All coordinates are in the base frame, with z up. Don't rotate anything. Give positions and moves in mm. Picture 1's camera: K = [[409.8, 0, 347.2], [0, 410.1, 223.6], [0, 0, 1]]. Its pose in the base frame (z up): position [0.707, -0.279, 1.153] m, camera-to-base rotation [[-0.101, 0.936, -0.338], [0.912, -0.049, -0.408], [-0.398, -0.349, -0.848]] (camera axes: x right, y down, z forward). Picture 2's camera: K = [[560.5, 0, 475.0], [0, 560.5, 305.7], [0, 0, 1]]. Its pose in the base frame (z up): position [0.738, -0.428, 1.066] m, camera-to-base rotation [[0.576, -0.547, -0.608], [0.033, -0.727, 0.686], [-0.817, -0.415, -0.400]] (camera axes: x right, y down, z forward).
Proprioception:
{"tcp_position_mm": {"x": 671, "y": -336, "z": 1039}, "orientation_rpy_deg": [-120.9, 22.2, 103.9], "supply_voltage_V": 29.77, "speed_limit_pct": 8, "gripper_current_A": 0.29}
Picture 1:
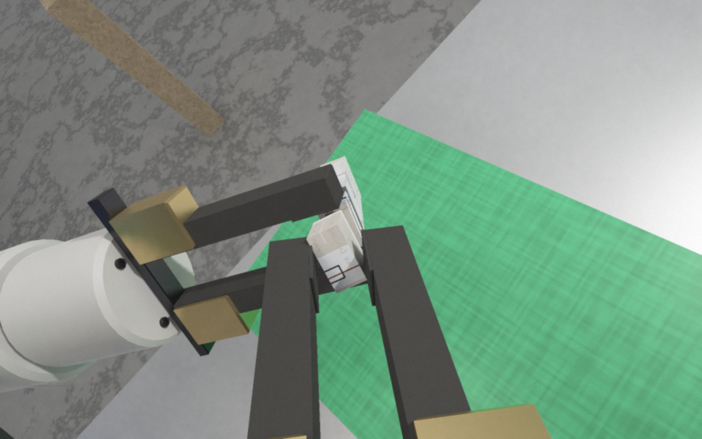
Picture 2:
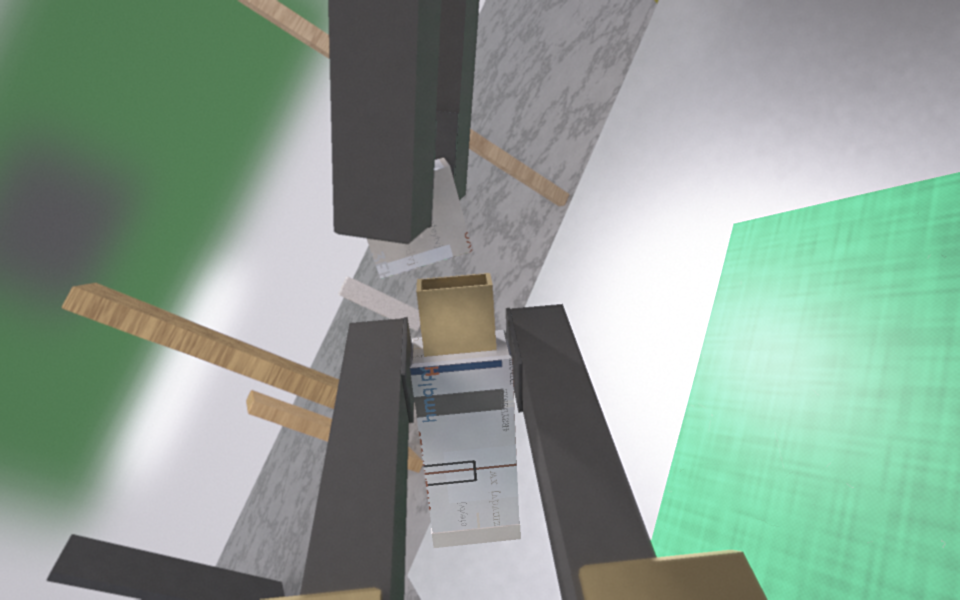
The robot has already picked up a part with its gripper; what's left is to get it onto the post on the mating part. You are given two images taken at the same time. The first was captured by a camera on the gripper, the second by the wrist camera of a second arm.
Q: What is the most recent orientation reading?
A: [-120.9, 22.2, 103.9]

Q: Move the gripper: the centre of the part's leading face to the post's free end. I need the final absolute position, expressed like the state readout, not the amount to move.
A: {"x": 671, "y": -339, "z": 1032}
